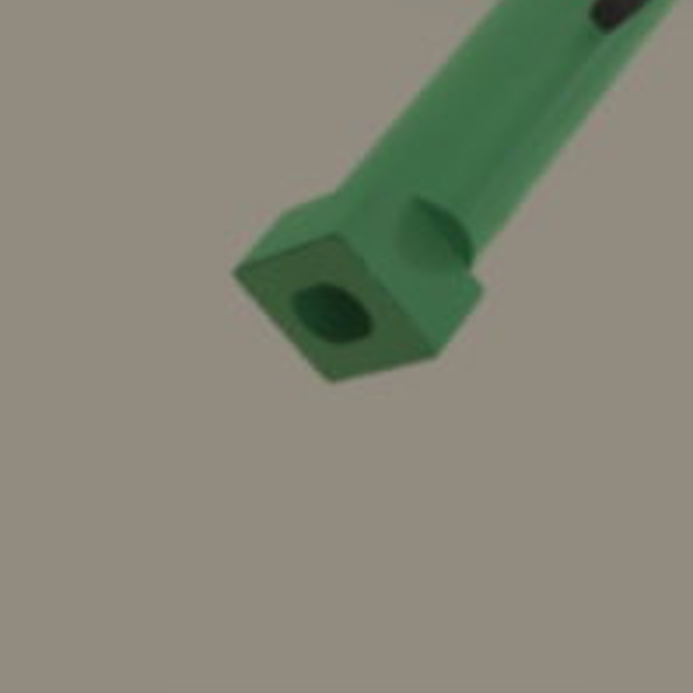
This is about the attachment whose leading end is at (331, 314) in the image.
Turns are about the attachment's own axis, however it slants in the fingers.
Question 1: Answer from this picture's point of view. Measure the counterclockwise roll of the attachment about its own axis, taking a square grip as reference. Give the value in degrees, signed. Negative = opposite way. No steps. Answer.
-11

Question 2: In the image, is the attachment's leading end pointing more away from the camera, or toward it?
toward

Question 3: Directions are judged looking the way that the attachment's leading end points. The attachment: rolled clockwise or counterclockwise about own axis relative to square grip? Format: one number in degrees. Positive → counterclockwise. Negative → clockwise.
11

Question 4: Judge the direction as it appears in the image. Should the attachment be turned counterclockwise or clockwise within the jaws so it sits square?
counterclockwise

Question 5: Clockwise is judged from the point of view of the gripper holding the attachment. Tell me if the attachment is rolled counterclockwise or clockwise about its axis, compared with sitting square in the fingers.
counterclockwise
